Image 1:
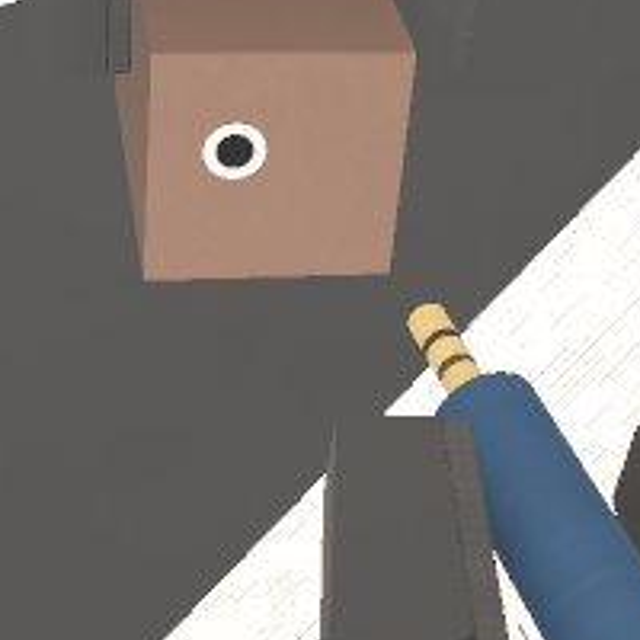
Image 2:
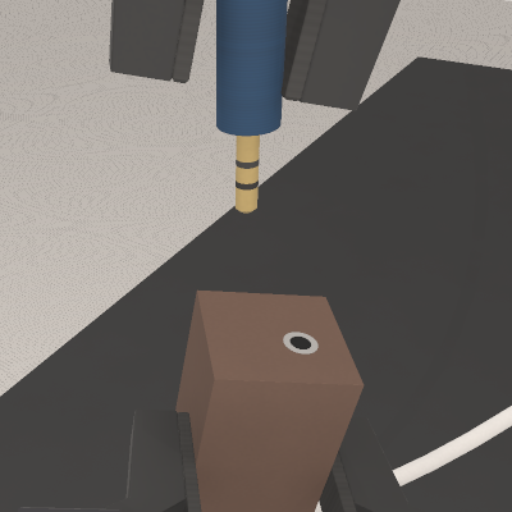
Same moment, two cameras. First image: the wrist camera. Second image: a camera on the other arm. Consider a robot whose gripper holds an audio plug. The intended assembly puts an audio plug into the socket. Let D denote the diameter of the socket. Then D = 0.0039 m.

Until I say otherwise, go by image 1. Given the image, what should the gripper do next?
Tilt the audio plug's tail end 8 deg to the left and 5 deg nearer to the camera, pivoting on its tip. Move the audio plug 12.5 mm to the left and 7.3 mm nearer to the camera. Then push it straight in.
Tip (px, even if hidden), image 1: [424, 315]
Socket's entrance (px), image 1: [234, 151]
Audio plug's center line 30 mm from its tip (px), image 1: [563, 549]
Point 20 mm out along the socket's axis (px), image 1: [262, 265]
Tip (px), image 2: [246, 209]
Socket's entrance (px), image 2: [300, 343]
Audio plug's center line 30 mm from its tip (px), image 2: [251, 8]
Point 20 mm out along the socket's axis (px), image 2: [329, 247]
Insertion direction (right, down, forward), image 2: [-0.09, 0.78, 0.62]
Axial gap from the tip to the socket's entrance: 24.4 mm
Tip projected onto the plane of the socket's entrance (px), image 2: [220, 329]
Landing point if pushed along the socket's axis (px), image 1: [373, 173]
